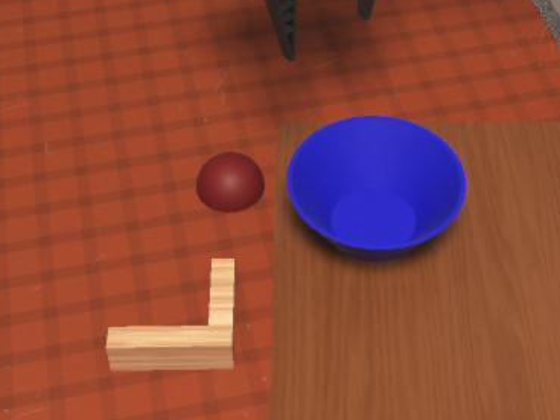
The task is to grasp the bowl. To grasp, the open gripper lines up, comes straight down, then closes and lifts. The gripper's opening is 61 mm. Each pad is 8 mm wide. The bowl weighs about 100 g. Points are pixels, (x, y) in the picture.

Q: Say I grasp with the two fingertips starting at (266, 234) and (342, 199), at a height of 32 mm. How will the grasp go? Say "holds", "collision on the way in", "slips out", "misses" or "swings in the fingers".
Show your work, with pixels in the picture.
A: Way in: clear.
The fingers overlap it by 17 mm from their tips.
Width at the pads: 15 mm
Once gripped, the pads press on it about 20° from head-on.
Weight: about 100 g
Center of mass: (374, 204), 56 mm horizontally from the middle of where it's gripped
That's more twist than the pads can resist.
Answer: swings in the fingers
